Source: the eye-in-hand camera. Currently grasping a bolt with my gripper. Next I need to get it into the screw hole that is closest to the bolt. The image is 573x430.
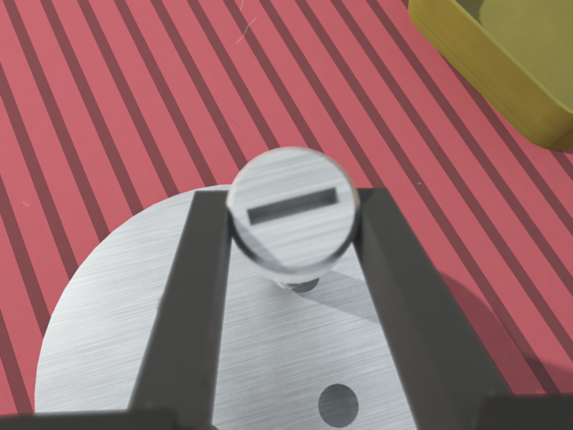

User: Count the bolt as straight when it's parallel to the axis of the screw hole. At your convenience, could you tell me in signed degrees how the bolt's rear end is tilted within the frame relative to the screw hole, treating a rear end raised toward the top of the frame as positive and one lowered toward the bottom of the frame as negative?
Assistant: -3°
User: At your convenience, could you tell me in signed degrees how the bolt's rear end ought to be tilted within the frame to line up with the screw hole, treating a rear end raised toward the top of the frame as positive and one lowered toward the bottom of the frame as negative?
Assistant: +3°
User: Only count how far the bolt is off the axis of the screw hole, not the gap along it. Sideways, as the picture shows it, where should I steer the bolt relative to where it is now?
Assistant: Further right
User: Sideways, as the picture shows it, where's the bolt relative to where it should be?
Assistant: Too far left
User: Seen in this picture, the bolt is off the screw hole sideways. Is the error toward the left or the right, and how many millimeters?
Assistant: Toward the left, 6.0 mm
